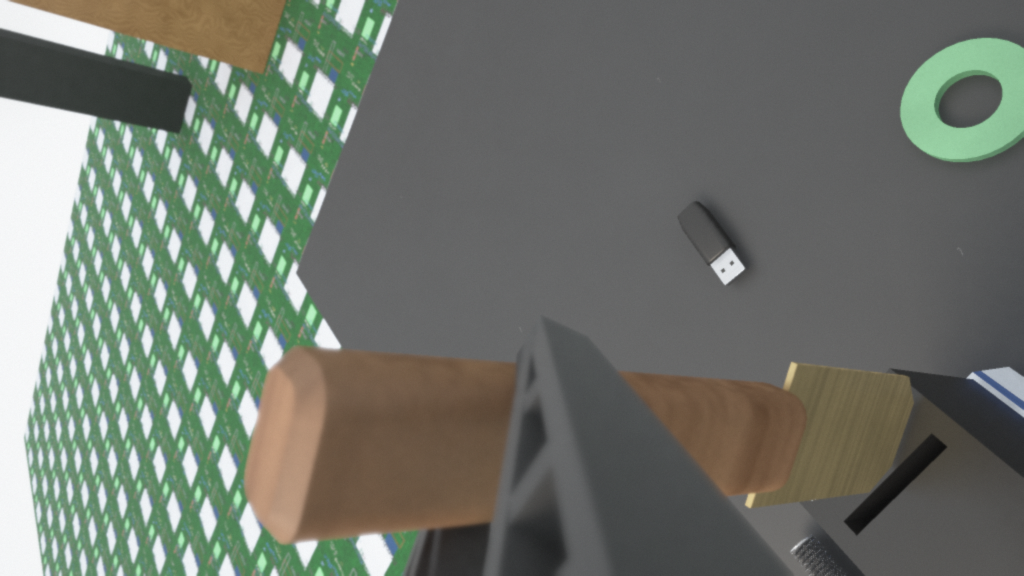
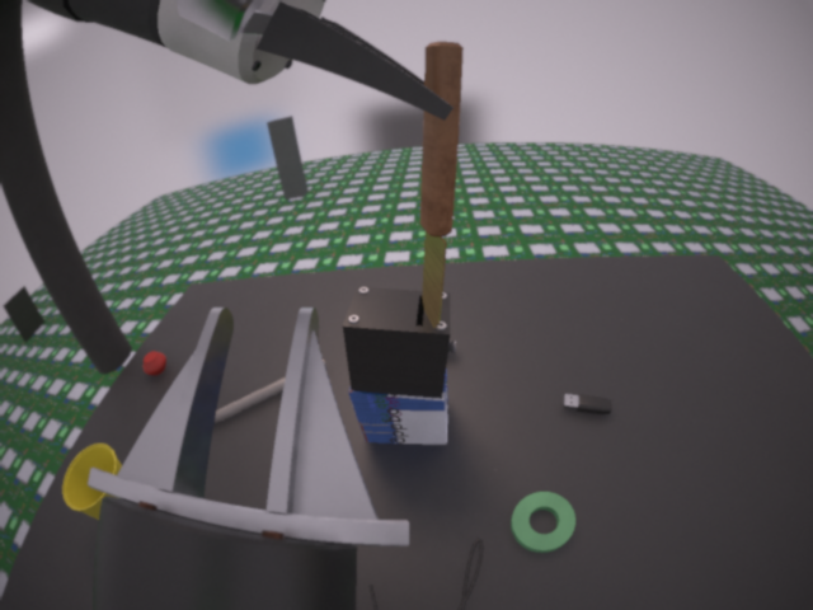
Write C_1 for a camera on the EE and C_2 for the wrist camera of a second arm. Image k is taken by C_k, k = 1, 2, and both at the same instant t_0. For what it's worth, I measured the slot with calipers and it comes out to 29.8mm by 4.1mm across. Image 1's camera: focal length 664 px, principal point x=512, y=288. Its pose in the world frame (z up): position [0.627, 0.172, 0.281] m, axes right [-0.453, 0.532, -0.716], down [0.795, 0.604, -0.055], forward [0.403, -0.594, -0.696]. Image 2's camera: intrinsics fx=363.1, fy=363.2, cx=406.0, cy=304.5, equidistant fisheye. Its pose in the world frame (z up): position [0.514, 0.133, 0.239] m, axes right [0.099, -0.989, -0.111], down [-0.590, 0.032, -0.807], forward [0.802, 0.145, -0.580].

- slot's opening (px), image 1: x=893, y=486
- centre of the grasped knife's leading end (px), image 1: x=901, y=434
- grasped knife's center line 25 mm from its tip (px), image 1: x=850, y=434
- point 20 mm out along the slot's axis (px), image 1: x=852, y=491
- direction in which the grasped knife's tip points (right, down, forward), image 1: [0.78, 0.13, 0.62]
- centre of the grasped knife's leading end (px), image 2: x=429, y=320
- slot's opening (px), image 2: x=420, y=310
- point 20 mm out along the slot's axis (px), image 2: x=422, y=281
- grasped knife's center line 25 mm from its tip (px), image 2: x=432, y=282
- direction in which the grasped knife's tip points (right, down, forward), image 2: [-0.01, 0.80, 0.59]
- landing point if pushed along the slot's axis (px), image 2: x=429, y=322
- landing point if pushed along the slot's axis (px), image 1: x=904, y=434
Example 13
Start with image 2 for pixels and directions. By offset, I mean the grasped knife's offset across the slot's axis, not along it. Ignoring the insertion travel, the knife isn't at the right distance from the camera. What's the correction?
Move it farther from the camera.
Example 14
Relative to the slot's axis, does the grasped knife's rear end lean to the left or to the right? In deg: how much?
0 degrees
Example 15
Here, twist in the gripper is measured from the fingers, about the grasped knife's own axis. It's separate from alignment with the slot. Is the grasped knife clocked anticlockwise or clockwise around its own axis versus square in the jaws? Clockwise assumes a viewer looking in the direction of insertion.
anticlockwise
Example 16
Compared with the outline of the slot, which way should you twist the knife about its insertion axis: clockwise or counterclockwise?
Twist it clockwise.
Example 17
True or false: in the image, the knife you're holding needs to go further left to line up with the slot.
True
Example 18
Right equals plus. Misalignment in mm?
5.5 mm
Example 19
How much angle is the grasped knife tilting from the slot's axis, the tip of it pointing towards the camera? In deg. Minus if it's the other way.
0
